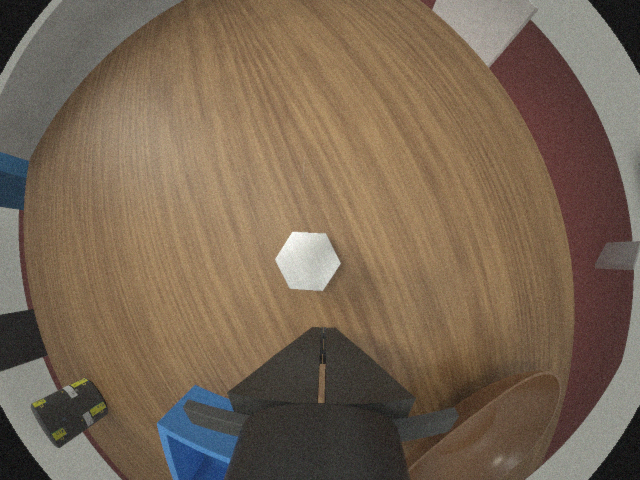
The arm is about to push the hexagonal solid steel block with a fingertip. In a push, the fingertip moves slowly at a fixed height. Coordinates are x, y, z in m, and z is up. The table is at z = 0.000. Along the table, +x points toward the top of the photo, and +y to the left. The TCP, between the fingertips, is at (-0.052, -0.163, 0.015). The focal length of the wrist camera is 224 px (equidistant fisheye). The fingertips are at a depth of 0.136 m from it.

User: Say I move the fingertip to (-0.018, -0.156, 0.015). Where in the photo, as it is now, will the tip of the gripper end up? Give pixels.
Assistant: (312, 280)

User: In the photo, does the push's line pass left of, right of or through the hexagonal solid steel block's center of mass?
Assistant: Through it

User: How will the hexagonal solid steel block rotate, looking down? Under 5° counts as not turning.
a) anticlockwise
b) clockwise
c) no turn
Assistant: c
